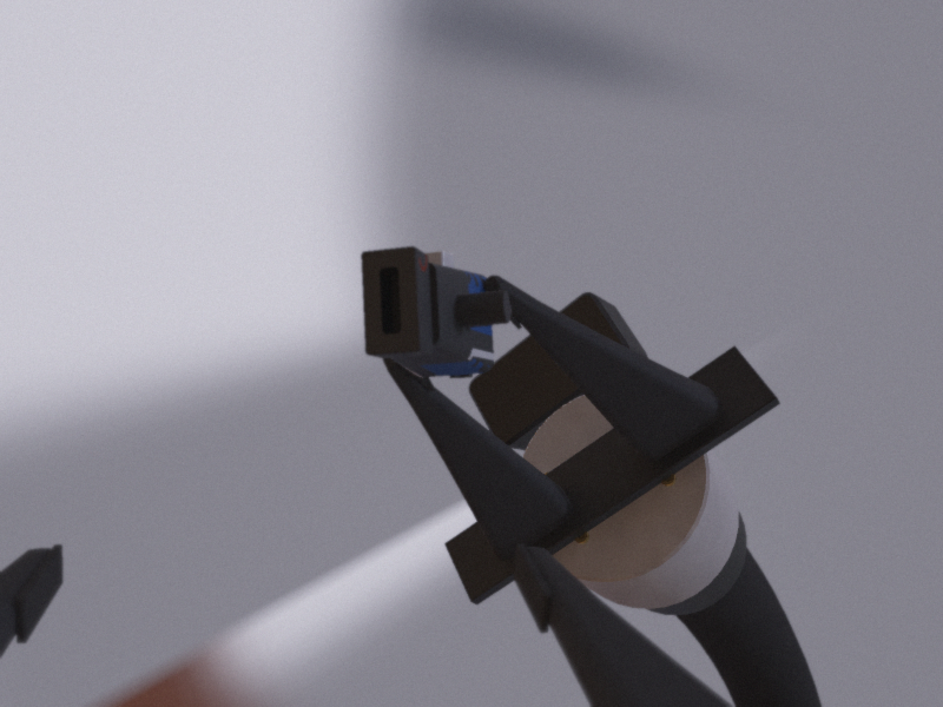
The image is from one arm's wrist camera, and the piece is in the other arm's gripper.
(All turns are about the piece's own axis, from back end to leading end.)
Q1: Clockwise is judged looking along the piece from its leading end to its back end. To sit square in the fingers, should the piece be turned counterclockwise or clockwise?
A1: Counterclockwise

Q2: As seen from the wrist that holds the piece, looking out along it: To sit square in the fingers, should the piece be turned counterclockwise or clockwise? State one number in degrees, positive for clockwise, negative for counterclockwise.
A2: 31

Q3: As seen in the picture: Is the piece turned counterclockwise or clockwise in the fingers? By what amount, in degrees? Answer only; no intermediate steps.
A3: 31 degrees clockwise
